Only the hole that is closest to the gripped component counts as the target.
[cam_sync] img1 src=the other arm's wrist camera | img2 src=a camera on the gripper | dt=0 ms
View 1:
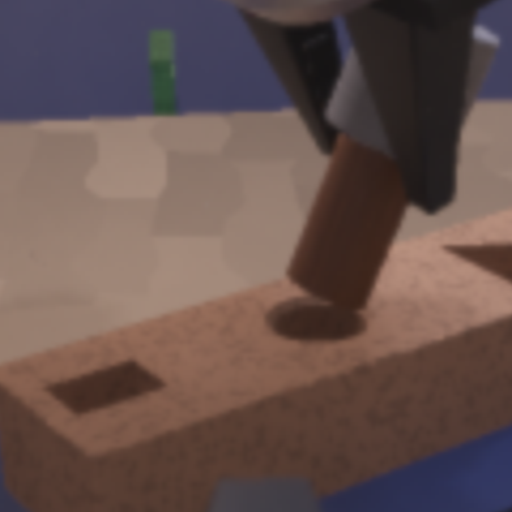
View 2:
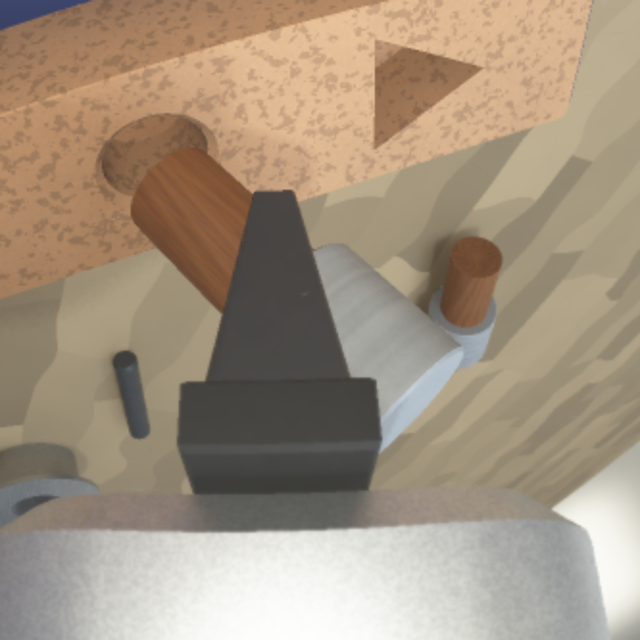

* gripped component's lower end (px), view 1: (326, 289)
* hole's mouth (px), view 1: (320, 317)
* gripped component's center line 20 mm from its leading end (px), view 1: (364, 195)
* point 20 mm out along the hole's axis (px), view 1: (319, 223)
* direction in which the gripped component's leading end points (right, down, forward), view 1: [-0.37, 0.80, 0.47]
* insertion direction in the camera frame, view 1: [0.02, 0.79, 0.61]
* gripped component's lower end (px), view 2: (171, 189)
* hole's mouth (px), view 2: (157, 164)
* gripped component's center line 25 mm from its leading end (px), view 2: (267, 281)
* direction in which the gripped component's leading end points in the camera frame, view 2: [-0.68, -0.61, 0.41]
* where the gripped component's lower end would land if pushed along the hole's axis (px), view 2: (164, 166)
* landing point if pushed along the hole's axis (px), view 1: (326, 318)

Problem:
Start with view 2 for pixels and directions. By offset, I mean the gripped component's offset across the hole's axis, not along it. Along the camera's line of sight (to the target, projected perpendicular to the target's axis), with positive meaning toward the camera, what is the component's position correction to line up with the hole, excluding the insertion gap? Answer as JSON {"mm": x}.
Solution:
{"mm": 0.9}

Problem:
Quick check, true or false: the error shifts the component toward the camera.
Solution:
False

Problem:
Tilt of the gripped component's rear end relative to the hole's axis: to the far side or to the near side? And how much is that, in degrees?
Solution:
8.1° to the far side

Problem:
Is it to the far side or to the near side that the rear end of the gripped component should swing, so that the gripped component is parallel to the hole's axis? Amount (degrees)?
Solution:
8.1° to the near side

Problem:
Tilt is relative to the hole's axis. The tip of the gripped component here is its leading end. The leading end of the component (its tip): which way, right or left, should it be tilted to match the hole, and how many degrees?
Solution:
Right, 22.4°

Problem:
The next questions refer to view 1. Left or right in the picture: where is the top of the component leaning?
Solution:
Right

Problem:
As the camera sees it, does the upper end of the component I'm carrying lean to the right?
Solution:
Yes
